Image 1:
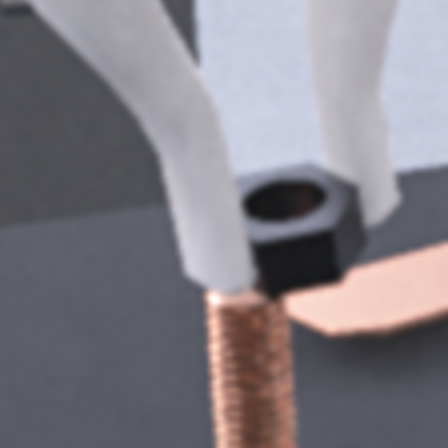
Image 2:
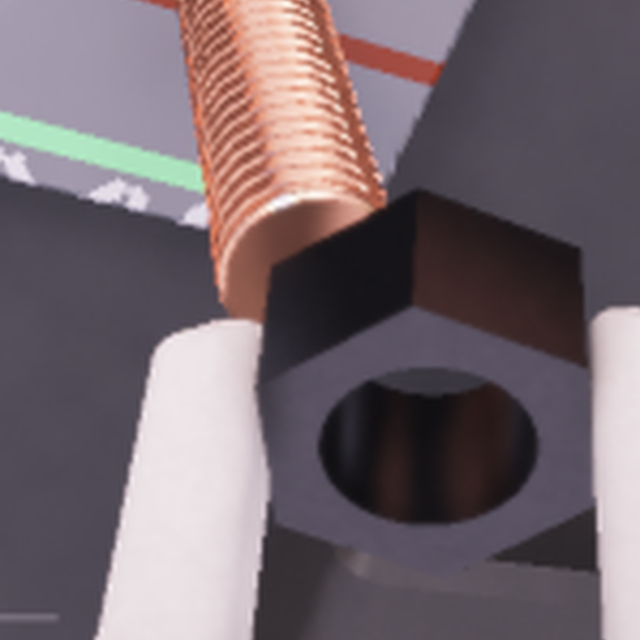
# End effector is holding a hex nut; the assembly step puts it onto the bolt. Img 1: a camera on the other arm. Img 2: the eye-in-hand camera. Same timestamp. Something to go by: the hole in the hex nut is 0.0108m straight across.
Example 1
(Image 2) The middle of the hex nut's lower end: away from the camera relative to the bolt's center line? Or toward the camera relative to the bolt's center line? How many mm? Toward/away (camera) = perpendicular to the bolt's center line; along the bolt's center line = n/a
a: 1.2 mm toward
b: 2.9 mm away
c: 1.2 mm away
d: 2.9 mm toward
b

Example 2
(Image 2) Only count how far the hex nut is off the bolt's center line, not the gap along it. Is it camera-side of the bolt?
No.

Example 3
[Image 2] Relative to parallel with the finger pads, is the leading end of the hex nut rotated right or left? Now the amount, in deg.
0.0 deg

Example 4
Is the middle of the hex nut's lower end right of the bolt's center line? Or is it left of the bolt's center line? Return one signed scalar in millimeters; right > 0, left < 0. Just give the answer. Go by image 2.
5.6

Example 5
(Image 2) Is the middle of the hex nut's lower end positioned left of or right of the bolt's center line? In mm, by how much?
Right, 5.6 mm

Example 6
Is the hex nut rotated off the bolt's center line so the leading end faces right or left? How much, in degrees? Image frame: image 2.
Right, 13.5 deg

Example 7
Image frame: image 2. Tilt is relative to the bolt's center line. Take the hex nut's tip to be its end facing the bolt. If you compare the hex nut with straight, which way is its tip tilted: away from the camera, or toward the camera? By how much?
Toward the camera, 5.0 degrees

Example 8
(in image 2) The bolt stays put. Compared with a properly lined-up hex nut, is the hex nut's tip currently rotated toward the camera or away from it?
The tip is rotated 5.0° toward the camera.
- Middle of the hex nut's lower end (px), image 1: (295, 260)
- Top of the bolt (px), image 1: (247, 291)
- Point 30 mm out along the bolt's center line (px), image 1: (232, 46)
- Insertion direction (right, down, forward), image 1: [0.00, 0.89, 0.46]
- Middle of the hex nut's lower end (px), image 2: (433, 320)
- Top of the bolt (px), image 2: (310, 271)
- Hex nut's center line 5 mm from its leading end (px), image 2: (430, 393)
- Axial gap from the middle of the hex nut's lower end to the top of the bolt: 3.2 mm
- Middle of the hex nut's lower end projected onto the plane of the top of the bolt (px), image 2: (422, 283)
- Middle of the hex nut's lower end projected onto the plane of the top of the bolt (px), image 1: (296, 284)
